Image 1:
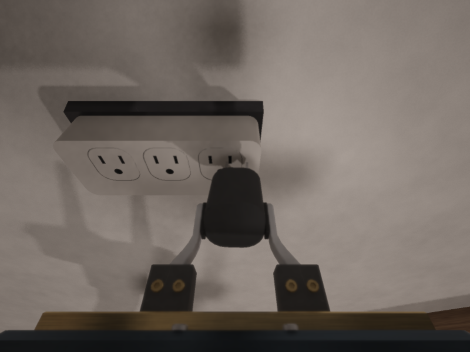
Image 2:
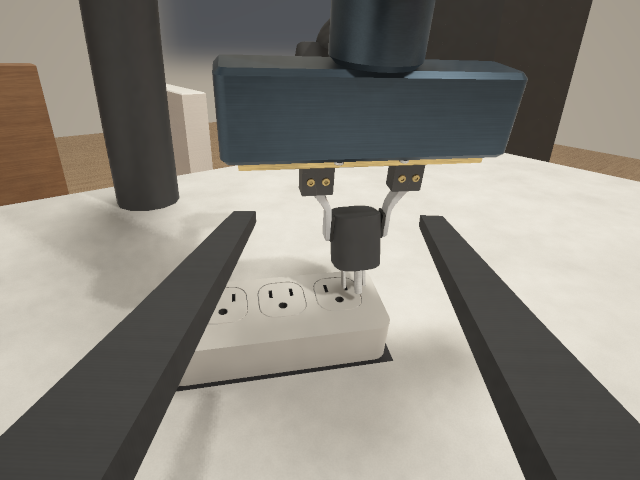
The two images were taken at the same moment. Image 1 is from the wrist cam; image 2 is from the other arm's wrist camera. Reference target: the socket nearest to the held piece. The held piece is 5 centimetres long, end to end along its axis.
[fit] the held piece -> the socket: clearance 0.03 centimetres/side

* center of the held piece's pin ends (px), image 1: [236, 172]
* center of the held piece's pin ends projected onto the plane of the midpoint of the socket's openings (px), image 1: [236, 168]
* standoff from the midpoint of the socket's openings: 4 mm
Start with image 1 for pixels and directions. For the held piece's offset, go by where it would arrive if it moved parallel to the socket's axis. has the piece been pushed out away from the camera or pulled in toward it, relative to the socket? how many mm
pushed out away from the camera, 2 mm
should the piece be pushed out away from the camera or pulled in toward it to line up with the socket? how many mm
pulled in toward the camera, 2 mm
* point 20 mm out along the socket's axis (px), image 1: [219, 189]
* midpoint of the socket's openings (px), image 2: [337, 293]
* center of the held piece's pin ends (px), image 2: [355, 288]
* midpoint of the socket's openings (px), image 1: [220, 165]
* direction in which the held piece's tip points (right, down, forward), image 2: [0.03, 0.96, 0.29]
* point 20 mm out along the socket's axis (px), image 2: [339, 267]
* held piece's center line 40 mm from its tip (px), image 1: [235, 213]
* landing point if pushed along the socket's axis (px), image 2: [354, 294]
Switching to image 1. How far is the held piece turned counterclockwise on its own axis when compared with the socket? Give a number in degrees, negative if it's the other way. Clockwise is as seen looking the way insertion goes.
0
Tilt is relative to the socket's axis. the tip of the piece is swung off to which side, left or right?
right
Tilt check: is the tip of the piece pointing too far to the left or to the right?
right
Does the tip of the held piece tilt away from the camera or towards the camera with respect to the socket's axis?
away
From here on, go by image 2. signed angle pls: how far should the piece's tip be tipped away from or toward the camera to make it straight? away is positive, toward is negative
+15°
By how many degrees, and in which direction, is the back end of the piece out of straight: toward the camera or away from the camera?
15°, away from the camera
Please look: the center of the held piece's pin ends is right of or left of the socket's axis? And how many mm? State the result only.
right, 11 mm
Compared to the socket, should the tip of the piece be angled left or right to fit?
Left.
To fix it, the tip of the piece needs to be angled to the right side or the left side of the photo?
It needs to be angled to the left side.
